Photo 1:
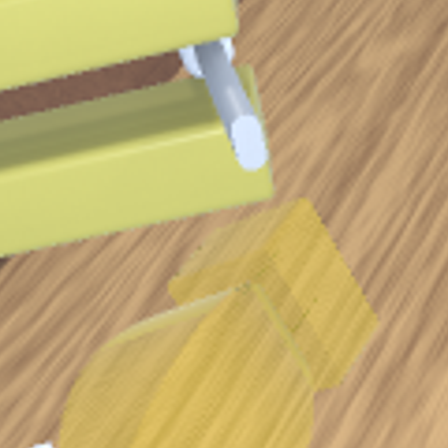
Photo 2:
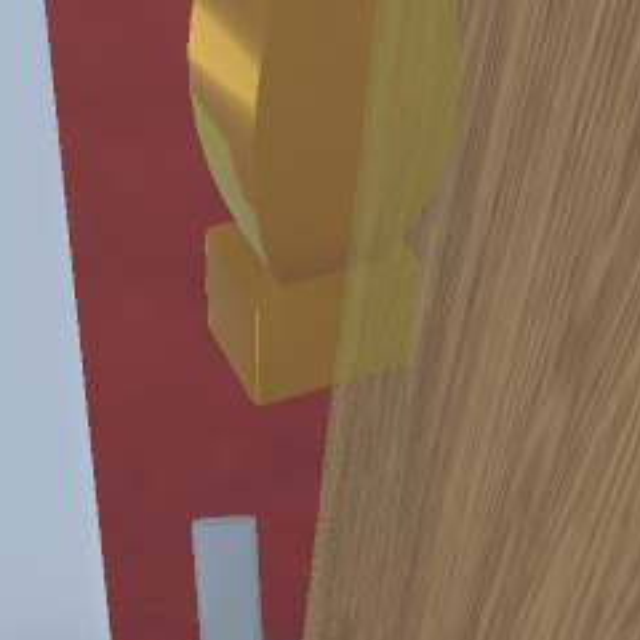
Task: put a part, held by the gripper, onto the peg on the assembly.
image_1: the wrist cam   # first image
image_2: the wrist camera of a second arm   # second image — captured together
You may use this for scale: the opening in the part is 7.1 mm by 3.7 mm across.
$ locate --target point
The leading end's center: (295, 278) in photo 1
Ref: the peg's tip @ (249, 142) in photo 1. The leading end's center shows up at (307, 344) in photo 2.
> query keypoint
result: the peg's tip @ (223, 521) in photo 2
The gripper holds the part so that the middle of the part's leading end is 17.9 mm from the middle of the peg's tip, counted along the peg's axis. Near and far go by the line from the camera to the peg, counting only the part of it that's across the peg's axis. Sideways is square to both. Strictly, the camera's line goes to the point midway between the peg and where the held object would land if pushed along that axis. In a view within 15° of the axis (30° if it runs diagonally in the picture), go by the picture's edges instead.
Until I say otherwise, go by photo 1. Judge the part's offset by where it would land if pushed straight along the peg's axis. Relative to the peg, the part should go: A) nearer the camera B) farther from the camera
A

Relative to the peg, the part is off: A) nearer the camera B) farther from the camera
B

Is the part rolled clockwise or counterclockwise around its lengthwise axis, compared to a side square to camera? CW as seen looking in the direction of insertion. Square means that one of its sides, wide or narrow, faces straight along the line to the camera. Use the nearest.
clockwise

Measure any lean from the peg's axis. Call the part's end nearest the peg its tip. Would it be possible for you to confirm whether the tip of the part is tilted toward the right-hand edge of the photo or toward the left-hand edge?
It is tilted toward the right-hand edge.

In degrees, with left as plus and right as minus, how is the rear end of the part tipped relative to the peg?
+33°

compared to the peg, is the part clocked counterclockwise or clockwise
counterclockwise

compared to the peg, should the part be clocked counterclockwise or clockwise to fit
clockwise

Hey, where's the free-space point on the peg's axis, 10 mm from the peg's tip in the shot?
(262, 172)

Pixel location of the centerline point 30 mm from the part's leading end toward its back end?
(177, 434)

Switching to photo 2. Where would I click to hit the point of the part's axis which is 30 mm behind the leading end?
(322, 53)

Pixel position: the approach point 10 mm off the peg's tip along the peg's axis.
(217, 428)

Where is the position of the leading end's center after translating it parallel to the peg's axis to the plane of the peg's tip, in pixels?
(313, 514)

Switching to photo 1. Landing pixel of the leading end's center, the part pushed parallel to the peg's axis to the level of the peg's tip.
(269, 216)
